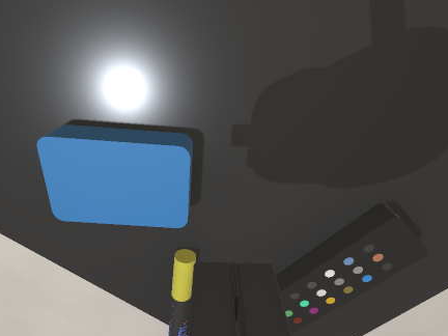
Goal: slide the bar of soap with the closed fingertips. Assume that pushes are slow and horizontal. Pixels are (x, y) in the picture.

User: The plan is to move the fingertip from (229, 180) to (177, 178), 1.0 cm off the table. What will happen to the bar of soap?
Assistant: It slides along with almost no turn.
